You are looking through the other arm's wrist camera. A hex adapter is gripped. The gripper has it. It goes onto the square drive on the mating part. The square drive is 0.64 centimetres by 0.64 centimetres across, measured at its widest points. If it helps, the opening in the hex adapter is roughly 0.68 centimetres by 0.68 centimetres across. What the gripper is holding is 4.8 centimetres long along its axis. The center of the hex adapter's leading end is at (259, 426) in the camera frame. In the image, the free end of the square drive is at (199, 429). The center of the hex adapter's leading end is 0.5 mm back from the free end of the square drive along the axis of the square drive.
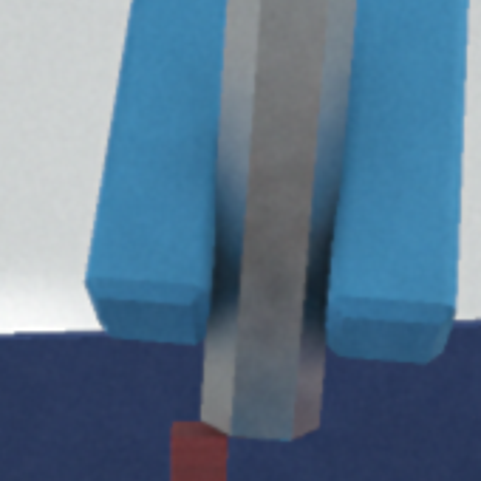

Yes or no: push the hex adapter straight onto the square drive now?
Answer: No. Tilt the hex adapter's back end 3° to the left, pivoting on its leading end. Twist it 32° anticlockwise, as seen from its back end. Shift the hex adapter 7 mm to the left. Then push it straight on.
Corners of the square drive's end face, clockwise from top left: (172, 421), (226, 422), (227, 436), (170, 436)
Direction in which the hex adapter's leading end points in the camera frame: [-0.06, 0.97, 0.23]
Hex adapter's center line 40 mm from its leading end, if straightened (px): (266, 62)
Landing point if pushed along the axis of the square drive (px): (259, 430)
